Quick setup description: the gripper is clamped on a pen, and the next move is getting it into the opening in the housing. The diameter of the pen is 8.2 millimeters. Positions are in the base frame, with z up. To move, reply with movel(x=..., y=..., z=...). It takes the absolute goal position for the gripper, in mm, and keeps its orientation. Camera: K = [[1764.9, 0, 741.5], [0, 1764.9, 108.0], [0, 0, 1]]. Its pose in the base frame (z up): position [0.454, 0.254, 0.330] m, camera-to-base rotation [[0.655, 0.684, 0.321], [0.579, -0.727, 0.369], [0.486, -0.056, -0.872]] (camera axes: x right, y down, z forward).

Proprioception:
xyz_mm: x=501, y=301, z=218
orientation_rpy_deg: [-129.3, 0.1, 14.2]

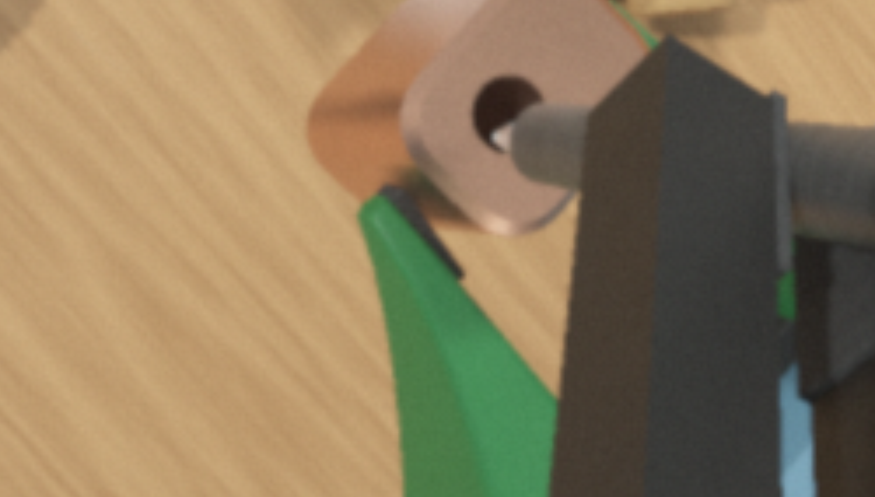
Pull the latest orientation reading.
[-129.3, 0.1, 14.2]
